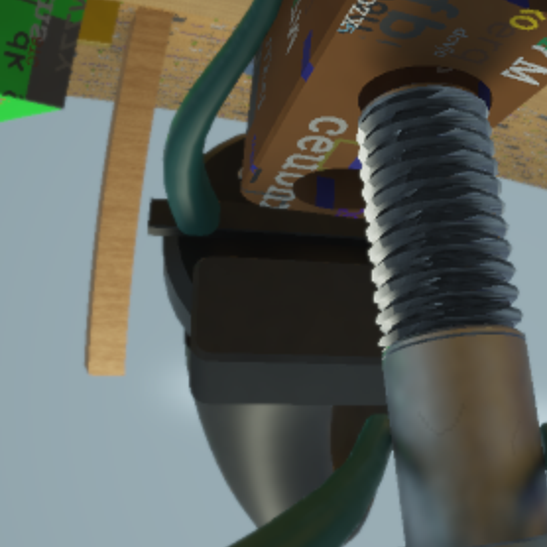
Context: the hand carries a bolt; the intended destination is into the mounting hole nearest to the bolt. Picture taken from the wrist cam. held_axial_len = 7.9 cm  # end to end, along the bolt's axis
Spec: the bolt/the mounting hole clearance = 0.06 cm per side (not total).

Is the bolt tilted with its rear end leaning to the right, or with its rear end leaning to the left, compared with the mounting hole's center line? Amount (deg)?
Right, 6.6 degrees
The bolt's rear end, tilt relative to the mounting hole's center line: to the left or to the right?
Right
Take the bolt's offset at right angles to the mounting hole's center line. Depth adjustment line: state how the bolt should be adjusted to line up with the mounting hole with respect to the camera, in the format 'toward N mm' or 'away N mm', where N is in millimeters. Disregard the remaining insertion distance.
away 3.9 mm
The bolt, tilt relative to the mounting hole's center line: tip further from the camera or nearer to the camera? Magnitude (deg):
Further, 2.3 degrees
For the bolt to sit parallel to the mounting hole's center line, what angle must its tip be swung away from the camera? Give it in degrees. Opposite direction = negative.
-2.3
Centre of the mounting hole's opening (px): [425, 102]
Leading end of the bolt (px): [421, 116]
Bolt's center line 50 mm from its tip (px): [468, 451]
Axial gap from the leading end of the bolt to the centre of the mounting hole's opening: 4.8 mm
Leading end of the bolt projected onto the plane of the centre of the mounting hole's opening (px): [421, 89]
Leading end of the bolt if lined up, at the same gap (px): [425, 128]
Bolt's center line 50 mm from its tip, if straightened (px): [424, 455]
